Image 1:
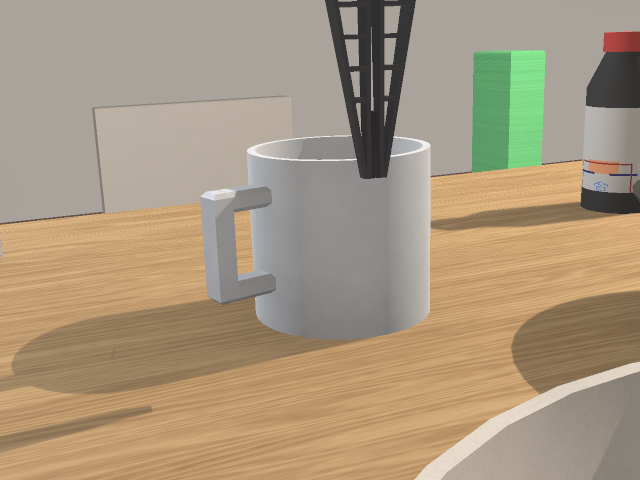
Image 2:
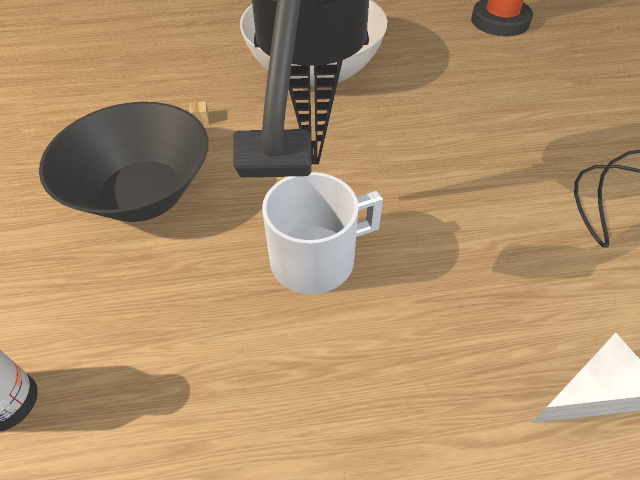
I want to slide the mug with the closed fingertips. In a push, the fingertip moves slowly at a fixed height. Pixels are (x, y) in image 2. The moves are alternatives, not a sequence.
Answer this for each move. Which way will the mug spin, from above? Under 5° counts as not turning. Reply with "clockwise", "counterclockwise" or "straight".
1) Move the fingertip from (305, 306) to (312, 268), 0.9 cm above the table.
straight
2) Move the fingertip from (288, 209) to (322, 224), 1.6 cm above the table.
clockwise
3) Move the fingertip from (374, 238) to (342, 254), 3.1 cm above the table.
clockwise
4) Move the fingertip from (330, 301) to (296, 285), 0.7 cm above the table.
clockwise
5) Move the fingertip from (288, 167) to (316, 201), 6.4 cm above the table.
clockwise
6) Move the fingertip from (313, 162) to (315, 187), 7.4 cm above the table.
straight
